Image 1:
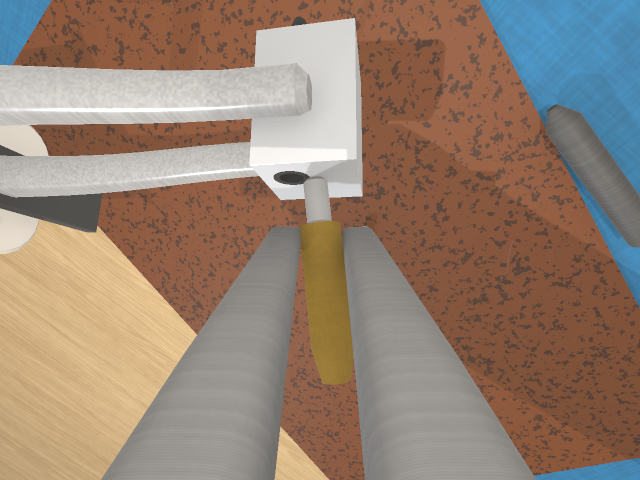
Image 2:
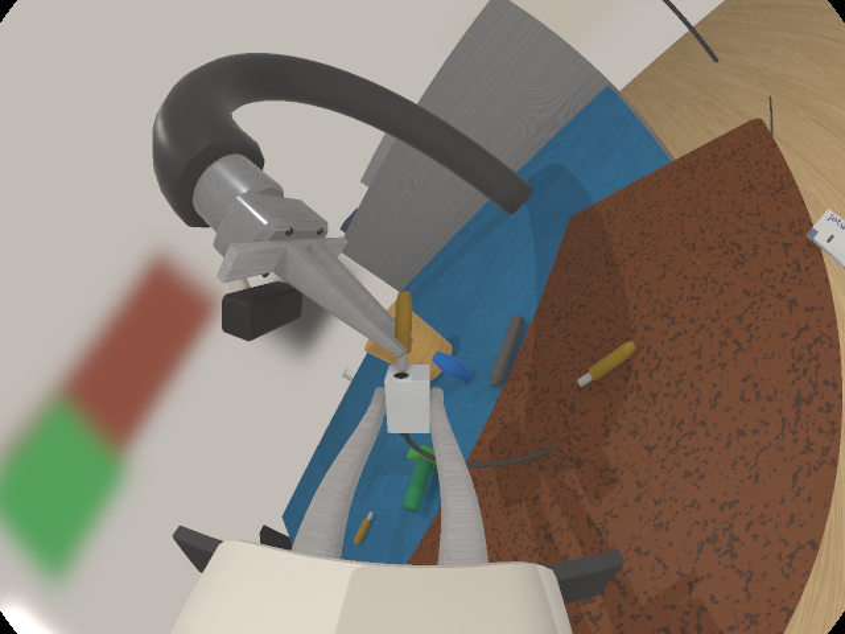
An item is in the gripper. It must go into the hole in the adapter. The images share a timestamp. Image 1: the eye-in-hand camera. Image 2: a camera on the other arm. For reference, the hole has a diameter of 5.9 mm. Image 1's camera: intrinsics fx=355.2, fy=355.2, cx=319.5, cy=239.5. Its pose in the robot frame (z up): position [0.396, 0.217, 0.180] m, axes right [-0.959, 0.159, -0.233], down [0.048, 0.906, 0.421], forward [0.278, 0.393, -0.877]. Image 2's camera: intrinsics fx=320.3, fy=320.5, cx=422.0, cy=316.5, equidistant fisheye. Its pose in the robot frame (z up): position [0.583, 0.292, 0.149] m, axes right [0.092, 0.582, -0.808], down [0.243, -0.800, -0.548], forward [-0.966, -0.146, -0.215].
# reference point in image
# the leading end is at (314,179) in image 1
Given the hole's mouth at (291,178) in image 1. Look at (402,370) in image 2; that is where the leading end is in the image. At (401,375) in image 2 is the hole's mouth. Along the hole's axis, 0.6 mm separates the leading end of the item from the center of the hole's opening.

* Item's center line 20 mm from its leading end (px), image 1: (324,266)
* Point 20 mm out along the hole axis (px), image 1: (289,264)
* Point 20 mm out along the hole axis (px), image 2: (400,340)
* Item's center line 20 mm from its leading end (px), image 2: (403,335)
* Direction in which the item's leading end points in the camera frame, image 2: [-0.04, 0.99, 0.14]
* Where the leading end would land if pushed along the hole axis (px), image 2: (402,371)
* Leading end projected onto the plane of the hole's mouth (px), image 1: (315,176)
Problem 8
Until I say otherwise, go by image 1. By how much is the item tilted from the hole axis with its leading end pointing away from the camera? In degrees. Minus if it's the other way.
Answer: -1.1
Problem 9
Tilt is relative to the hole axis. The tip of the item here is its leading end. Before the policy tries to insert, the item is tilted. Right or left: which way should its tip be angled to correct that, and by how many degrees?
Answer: Right, 6.6 degrees
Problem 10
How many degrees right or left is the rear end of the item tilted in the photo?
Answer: 6.6° right.
